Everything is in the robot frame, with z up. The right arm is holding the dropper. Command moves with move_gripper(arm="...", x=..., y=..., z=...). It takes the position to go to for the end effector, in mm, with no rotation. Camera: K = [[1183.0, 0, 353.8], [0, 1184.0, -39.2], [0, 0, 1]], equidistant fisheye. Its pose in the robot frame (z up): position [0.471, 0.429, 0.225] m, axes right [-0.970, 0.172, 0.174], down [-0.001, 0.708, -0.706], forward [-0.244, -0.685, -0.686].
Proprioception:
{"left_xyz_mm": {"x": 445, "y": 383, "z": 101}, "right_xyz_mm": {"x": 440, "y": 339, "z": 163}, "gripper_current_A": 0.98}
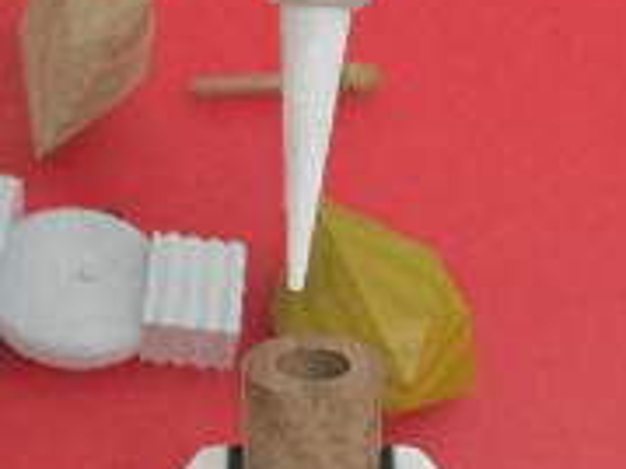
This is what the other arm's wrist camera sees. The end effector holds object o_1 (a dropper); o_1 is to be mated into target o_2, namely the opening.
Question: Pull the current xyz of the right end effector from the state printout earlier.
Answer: {"x": 440, "y": 339, "z": 163}
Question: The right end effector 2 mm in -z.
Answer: move_gripper(arm="right", x=440, y=339, z=161)
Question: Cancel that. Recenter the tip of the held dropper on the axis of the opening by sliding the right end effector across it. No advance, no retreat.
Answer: move_gripper(arm="right", x=437, y=336, z=160)
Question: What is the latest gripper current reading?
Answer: 0.98 A
